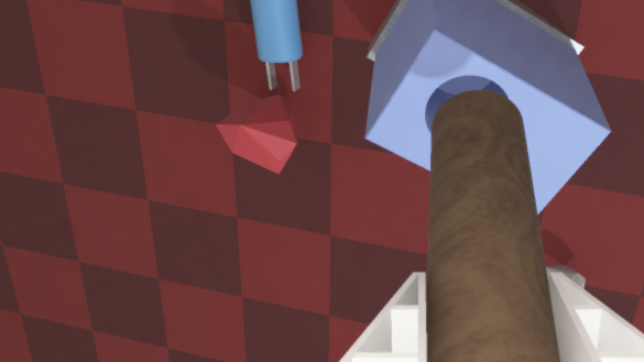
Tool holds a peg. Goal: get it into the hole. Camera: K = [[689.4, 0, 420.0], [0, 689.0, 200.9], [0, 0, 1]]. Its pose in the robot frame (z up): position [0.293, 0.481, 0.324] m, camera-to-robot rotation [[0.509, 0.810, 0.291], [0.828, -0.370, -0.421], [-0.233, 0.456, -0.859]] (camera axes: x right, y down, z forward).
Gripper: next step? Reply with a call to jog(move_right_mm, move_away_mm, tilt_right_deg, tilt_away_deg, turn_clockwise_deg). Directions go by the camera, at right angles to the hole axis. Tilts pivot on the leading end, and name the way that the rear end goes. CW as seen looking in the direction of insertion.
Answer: jog(-2.7, 9.4, 2, -4, 0)
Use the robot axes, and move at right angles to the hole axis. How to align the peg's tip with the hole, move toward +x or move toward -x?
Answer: +x
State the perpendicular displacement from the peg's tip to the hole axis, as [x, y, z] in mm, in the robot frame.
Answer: [7.3, -6.3, -1.1]
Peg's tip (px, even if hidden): (477, 126)
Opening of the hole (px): (468, 114)
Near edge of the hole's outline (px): (463, 75)
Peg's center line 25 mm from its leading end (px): (480, 172)
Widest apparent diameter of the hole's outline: 87 px
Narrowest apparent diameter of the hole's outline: 76 px
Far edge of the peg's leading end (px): (481, 157)
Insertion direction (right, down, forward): [0.00, -0.59, 0.81]
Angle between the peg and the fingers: 18°
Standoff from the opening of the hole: 25.2 mm
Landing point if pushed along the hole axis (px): (472, 91)
